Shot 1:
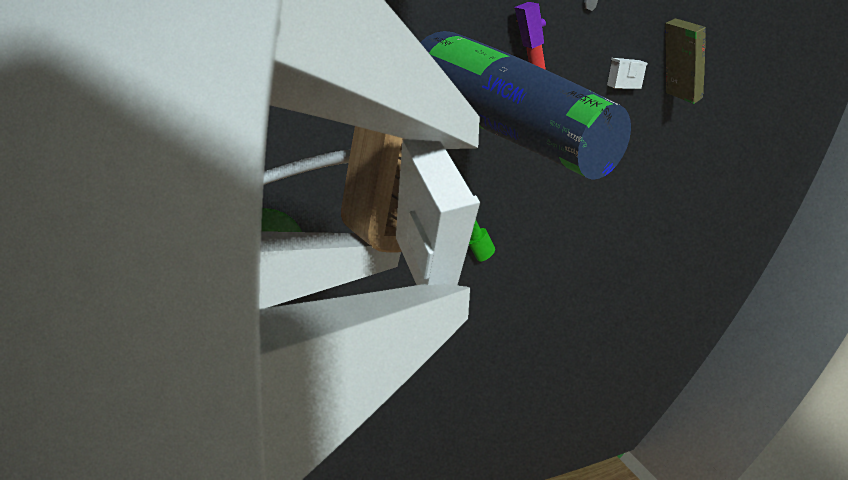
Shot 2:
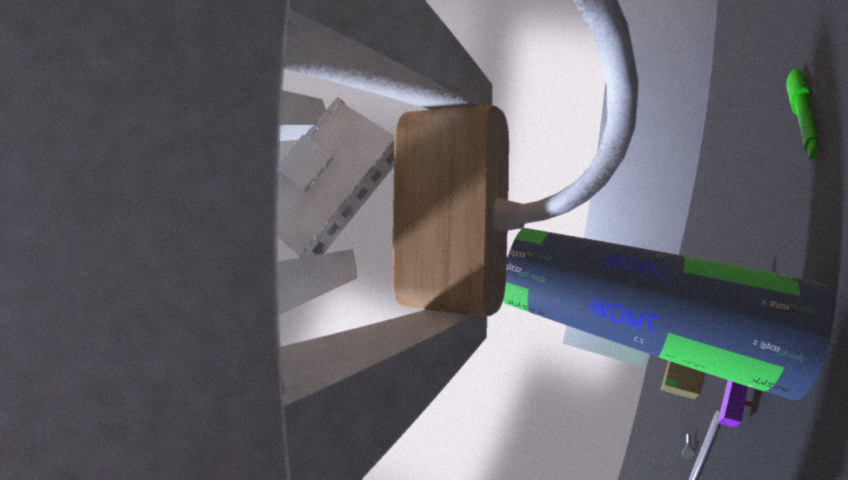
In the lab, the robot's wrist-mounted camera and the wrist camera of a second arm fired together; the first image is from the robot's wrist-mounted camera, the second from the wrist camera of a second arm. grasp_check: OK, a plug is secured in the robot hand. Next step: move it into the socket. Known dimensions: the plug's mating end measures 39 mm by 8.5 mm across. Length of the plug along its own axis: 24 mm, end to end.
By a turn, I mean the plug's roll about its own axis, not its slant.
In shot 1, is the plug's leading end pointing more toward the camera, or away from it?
away
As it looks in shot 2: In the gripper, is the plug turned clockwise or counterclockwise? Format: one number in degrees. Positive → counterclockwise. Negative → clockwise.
-24
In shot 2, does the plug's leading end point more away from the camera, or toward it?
toward
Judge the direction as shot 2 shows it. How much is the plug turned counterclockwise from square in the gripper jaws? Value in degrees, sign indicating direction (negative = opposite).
-24
